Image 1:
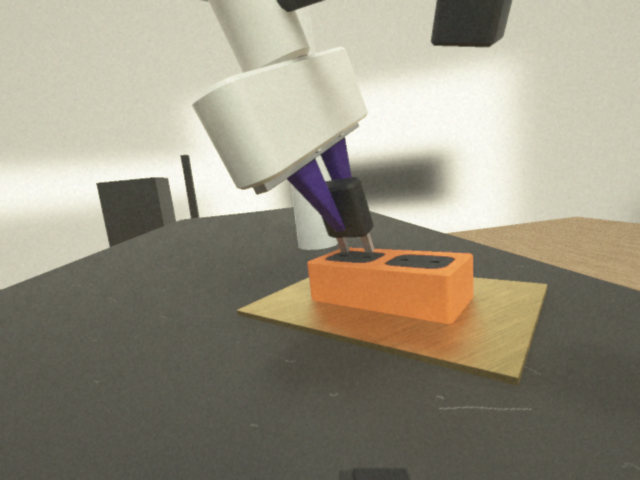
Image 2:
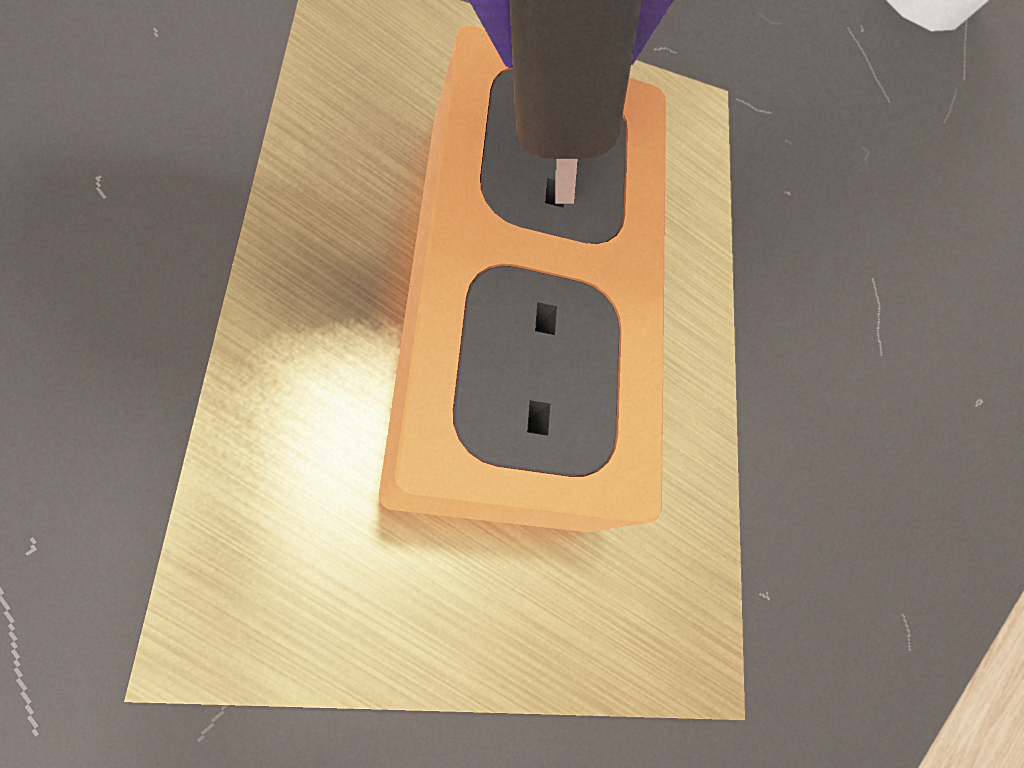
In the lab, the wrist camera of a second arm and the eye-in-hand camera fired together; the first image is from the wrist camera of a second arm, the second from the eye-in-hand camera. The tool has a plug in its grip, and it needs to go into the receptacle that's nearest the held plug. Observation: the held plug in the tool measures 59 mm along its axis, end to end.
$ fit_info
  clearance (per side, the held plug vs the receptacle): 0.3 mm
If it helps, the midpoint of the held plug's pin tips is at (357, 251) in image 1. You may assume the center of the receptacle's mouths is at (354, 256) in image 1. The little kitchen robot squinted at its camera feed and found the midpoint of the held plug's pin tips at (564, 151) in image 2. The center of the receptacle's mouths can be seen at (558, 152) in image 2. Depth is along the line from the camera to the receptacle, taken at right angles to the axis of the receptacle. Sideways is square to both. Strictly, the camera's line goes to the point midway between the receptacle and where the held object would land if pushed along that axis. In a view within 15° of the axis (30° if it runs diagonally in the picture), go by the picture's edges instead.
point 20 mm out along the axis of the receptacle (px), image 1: (352, 231)
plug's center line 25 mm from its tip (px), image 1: (348, 224)
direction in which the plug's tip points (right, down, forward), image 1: [0.32, 0.85, 0.41]
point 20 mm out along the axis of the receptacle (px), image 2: (593, 93)
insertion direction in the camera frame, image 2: [-0.31, 0.27, 0.91]
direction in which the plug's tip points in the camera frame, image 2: [0.03, 0.33, 0.94]
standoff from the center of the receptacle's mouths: 4 mm
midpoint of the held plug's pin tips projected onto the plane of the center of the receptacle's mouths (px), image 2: (557, 162)
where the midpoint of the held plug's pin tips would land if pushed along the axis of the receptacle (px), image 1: (357, 256)
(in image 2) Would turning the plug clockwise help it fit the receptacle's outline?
Yes.
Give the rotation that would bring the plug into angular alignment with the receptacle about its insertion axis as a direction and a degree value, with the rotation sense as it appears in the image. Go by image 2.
clockwise 4 deg
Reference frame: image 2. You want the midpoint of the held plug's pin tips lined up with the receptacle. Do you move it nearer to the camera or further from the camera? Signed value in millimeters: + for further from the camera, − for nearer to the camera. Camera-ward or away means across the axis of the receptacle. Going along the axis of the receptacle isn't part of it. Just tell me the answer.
3
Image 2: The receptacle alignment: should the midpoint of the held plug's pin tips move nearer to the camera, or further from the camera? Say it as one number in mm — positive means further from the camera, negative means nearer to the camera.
3
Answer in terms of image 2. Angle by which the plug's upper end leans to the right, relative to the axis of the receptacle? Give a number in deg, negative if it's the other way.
-19
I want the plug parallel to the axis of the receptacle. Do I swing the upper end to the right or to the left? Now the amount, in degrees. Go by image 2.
right, 19°
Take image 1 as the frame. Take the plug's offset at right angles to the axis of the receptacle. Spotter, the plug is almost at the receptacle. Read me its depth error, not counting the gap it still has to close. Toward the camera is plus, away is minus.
+2 mm
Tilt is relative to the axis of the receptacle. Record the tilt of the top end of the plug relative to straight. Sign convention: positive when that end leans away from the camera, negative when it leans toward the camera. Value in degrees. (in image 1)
-16°
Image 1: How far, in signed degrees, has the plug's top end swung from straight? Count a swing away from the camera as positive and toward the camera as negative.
-16°
